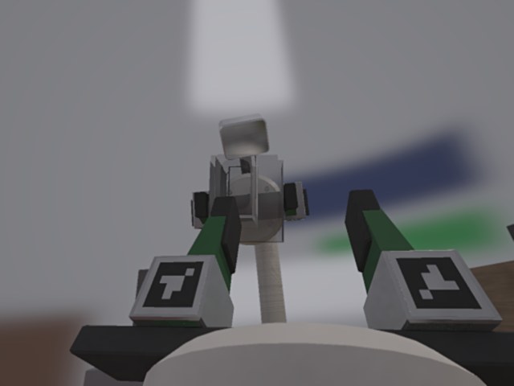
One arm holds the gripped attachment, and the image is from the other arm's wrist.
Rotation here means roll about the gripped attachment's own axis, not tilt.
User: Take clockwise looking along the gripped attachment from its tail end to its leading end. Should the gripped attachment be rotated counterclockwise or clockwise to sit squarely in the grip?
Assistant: clockwise

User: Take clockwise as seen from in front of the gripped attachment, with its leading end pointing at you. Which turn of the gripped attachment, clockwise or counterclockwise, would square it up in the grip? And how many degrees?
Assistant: 6 degrees counterclockwise

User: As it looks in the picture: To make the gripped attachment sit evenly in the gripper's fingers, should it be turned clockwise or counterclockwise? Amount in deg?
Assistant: 6 degrees counterclockwise

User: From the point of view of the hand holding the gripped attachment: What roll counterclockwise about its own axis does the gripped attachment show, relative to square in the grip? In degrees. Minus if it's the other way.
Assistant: +6
